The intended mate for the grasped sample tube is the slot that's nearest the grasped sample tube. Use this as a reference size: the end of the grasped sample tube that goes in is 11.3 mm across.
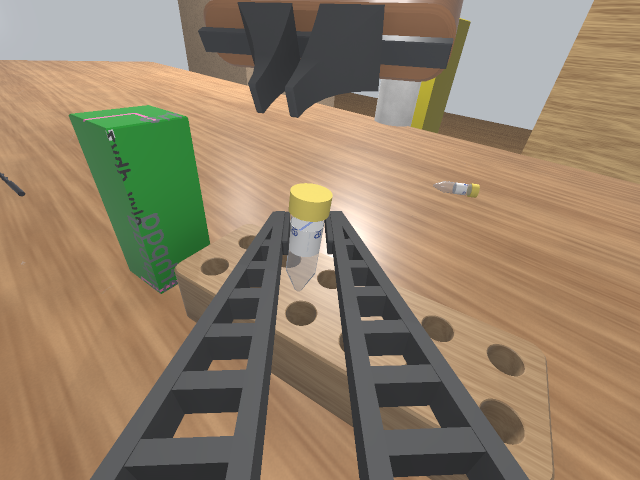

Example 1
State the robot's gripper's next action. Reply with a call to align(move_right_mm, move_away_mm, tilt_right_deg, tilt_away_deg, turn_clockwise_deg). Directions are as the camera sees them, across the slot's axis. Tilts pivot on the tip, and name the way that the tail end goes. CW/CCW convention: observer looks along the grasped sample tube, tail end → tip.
align(1.6, -4.6, -4, 0, 0)
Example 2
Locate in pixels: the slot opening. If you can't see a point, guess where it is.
(301, 312)
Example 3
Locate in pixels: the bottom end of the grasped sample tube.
(298, 288)
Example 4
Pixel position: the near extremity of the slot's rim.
(300, 325)
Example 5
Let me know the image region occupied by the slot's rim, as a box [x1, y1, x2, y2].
[285, 301, 316, 325]
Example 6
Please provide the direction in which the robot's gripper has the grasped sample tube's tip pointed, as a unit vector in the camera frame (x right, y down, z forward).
[-0.14, 0.82, 0.56]
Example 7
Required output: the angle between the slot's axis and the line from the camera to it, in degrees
41
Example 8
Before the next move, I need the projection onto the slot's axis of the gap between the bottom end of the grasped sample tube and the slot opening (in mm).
8.6
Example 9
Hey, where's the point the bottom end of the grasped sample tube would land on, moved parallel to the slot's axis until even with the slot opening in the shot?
(297, 304)
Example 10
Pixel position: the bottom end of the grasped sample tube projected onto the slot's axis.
(301, 297)
